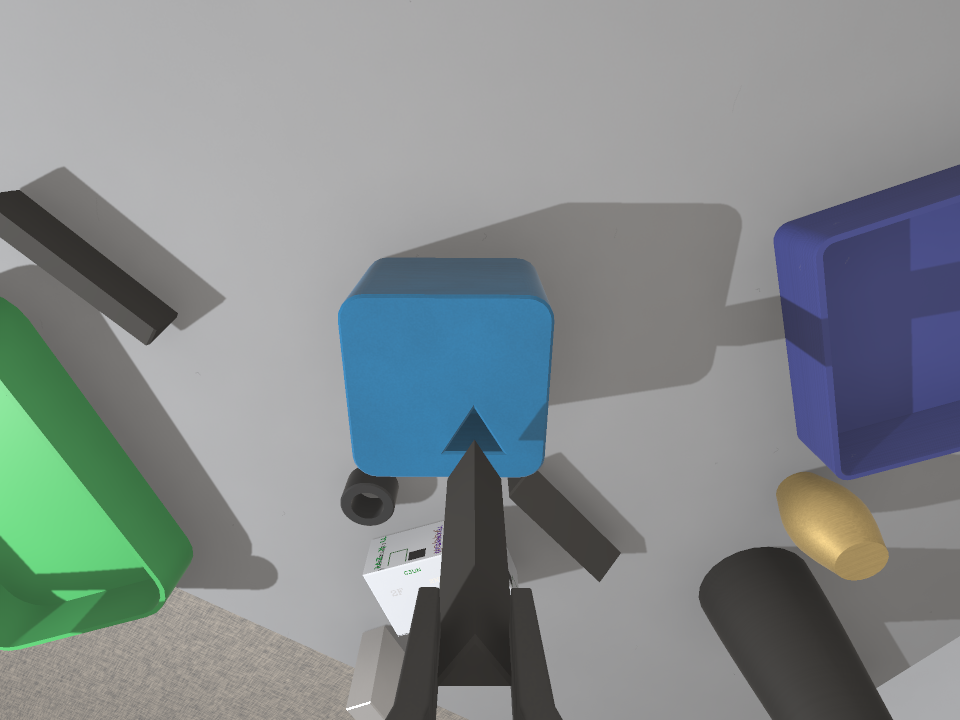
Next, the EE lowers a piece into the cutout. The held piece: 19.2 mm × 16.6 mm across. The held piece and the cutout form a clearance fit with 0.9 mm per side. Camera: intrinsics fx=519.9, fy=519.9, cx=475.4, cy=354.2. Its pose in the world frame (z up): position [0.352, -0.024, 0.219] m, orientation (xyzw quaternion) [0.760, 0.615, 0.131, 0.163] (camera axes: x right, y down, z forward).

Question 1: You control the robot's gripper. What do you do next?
Shift the piece 0.7 mm toward the camera. Then slide it straight in.
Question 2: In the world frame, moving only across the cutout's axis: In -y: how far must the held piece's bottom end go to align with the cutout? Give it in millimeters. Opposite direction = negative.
0.1
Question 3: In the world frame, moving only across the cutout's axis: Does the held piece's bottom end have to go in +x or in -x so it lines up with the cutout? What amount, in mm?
-x, 0.7 mm
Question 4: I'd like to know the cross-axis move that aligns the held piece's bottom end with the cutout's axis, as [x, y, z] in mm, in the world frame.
[-0.7, -0.1, 0.0]
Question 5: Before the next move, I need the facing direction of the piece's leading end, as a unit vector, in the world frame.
[0.00, -0.01, -1.00]
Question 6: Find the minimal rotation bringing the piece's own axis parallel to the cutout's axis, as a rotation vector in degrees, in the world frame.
[0, 0, 0]
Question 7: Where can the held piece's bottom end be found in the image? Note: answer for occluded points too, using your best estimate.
x=474, y=464
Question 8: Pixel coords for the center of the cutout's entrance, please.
x=473, y=438
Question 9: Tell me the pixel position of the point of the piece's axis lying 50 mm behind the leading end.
x=474, y=578
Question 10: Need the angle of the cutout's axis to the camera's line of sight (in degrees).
33°
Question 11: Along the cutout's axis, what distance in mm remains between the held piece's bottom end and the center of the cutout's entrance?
15.5 mm
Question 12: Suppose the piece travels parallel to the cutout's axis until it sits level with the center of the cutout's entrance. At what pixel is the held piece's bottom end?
x=474, y=439
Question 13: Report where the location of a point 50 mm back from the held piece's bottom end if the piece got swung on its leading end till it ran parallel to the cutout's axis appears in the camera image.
x=473, y=578
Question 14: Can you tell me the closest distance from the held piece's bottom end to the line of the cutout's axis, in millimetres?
0.7 mm
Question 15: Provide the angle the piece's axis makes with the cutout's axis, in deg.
0°
